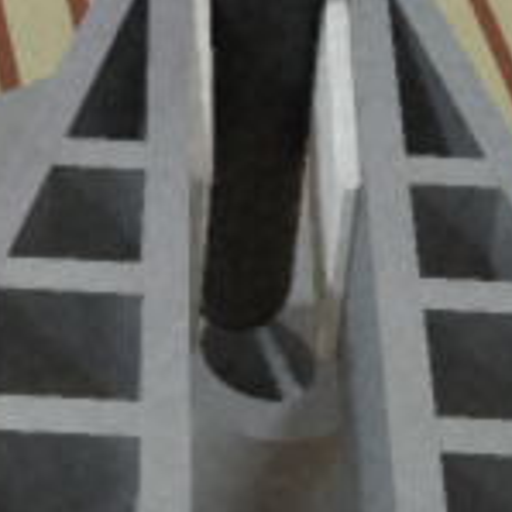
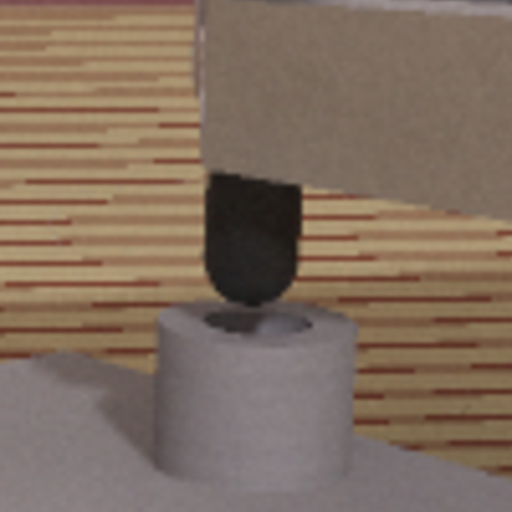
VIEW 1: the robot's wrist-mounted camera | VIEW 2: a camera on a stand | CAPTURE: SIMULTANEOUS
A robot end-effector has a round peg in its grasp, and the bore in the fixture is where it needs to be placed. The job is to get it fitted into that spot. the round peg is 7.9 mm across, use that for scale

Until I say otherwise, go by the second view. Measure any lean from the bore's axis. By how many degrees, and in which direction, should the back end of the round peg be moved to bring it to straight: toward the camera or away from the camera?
12°, away from the camera
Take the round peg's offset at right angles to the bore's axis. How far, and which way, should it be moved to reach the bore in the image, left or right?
1 mm right
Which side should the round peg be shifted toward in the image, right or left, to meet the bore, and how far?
Right, 1 mm
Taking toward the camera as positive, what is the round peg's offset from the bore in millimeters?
3 mm
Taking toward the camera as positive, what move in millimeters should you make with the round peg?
-3 mm
